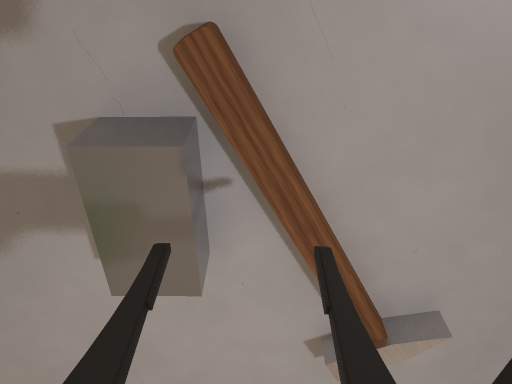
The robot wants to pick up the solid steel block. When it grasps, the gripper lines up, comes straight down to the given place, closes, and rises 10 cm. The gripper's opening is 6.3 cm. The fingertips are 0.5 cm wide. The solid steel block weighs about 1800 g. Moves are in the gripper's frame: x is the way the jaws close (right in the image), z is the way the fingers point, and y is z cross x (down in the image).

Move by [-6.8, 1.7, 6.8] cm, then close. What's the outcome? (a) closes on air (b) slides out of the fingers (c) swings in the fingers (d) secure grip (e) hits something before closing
e

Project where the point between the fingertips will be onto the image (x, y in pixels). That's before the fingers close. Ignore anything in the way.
[138, 196]

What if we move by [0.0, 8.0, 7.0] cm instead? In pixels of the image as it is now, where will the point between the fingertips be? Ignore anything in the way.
[247, 270]

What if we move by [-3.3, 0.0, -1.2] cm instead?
[162, 264]

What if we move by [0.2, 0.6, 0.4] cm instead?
[247, 253]

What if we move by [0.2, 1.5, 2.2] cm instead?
[249, 242]
